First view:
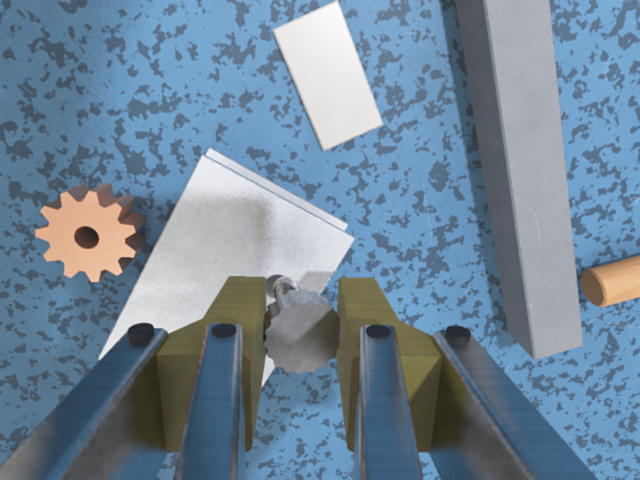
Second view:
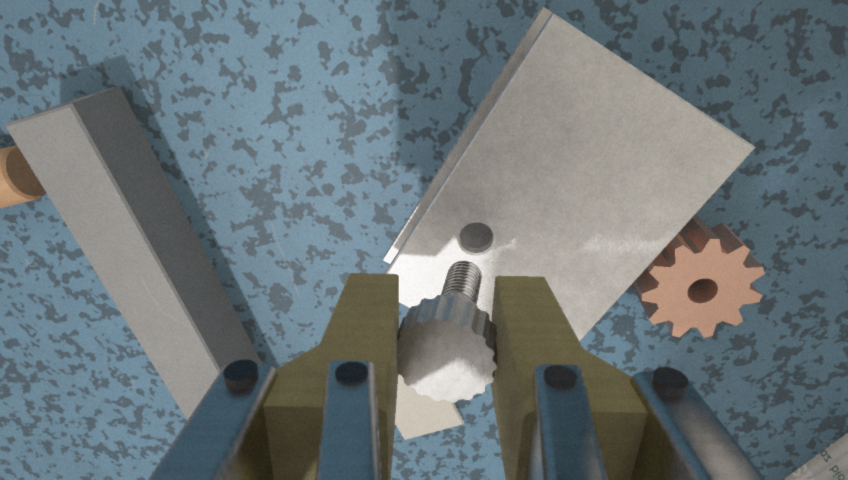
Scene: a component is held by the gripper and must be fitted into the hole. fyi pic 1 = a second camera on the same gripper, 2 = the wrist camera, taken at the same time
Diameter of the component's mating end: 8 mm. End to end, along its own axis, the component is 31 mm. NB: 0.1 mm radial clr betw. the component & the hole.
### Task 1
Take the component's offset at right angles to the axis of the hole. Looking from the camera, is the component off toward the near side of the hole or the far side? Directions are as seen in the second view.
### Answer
Far side
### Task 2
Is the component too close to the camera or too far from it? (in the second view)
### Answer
Too far
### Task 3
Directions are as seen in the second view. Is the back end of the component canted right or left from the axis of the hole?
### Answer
left
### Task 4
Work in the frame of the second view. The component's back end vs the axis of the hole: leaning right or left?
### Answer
left
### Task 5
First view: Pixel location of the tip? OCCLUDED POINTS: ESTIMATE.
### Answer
(285, 288)
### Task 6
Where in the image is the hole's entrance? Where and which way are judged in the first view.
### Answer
(276, 287)
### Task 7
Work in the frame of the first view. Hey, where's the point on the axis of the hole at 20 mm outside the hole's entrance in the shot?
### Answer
(276, 316)
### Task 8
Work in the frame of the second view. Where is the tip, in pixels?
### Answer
(464, 274)
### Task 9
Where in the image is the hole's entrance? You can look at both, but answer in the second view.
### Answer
(476, 238)
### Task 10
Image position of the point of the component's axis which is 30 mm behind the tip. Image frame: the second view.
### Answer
(443, 359)
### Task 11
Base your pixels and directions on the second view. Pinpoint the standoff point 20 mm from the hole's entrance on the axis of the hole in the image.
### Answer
(478, 281)
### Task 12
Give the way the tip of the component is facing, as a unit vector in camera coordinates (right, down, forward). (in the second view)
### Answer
[0.19, -0.46, 0.87]
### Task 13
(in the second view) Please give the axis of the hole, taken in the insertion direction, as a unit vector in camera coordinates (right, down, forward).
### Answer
[0.06, -0.45, 0.89]
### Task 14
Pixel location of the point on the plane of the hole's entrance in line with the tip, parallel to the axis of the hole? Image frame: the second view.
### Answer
(464, 253)
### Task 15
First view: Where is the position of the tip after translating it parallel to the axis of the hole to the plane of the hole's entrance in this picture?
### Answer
(284, 275)
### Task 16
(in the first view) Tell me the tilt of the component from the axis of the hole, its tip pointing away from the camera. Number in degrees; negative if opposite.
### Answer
+1
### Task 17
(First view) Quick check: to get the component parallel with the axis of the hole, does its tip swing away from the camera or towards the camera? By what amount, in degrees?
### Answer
towards, 1 degree
